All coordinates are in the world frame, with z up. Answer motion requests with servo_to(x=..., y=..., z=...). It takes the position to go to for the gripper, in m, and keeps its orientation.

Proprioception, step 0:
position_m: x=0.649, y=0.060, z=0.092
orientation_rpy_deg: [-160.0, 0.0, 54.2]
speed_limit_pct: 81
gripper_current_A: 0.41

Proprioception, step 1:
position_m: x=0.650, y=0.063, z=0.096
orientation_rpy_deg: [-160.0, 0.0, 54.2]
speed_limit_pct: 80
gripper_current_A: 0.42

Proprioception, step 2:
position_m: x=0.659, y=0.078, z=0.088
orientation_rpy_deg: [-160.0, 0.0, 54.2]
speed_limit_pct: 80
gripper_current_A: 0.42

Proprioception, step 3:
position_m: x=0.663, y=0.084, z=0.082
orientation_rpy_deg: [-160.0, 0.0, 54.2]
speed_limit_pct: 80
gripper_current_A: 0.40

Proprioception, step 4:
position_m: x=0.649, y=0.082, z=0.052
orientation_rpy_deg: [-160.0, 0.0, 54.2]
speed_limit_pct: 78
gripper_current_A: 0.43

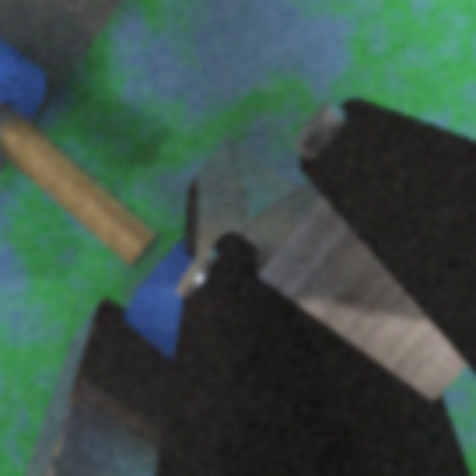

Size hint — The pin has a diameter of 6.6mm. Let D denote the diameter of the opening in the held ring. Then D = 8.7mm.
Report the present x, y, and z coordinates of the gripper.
x=0.649, y=0.082, z=0.052
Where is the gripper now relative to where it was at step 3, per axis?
x=-0.014, y=-0.002, z=-0.030
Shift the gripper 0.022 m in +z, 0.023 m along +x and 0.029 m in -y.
servo_to(x=0.672, y=0.053, z=0.074)
